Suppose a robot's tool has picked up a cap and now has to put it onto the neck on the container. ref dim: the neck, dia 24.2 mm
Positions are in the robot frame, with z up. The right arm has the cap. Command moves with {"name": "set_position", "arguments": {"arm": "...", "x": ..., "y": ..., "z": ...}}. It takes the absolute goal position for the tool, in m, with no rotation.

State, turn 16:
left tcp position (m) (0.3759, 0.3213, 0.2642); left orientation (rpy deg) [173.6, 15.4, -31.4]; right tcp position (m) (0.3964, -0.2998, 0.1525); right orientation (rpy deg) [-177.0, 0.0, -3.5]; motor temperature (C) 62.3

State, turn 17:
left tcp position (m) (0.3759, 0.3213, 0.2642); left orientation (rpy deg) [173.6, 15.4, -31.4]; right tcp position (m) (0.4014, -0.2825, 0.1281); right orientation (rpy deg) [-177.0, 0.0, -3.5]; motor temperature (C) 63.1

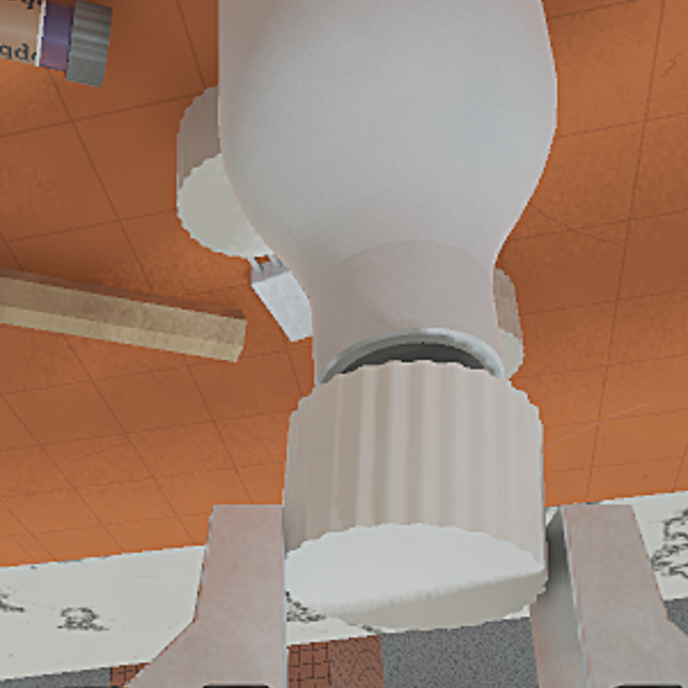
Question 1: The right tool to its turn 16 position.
{"name": "set_position", "arguments": {"arm": "right", "x": 0.3964, "y": -0.2998, "z": 0.1525}}
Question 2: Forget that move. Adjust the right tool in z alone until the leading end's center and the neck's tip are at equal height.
{"name": "set_position", "arguments": {"arm": "right", "x": 0.4014, "y": -0.2825, "z": 0.1216}}
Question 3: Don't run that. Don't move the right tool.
{"name": "set_position", "arguments": {"arm": "right", "x": 0.4014, "y": -0.2825, "z": 0.1281}}
